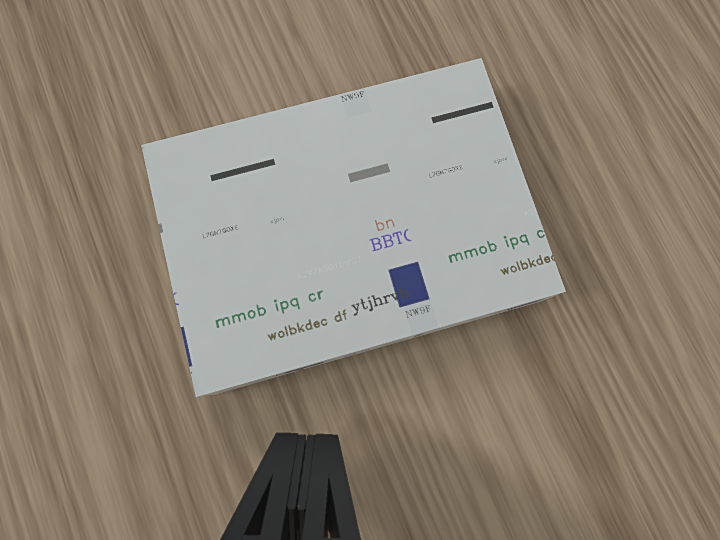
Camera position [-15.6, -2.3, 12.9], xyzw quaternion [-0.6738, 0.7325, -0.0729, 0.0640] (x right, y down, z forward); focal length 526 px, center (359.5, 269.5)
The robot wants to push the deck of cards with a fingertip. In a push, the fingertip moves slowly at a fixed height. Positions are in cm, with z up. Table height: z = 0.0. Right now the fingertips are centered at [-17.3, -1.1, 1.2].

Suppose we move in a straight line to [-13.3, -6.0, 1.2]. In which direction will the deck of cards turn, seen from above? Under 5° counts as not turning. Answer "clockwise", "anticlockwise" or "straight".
anticlockwise
